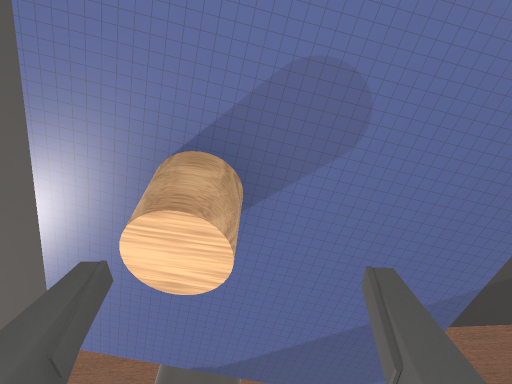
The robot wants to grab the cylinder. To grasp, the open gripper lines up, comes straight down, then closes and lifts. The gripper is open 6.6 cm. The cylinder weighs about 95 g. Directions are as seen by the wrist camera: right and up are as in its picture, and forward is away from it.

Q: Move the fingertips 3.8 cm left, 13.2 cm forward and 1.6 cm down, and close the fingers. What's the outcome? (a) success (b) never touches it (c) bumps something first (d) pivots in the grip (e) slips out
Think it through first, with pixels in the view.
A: Open fingertips: (134, 249) and (238, 251)
Their height above the table: 2.7 cm
Way in: clear.
The fingers overlap it by 3.3 cm from their tips.
They meet a corner or a slope.
That's too steep for friction to hold.
Answer: e

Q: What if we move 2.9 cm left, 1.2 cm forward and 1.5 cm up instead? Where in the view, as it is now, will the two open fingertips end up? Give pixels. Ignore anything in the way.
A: (27, 211) and (248, 214)

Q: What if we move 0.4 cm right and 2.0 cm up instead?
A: (123, 194) and (377, 197)

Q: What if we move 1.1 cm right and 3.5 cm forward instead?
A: (178, 250) and (363, 253)
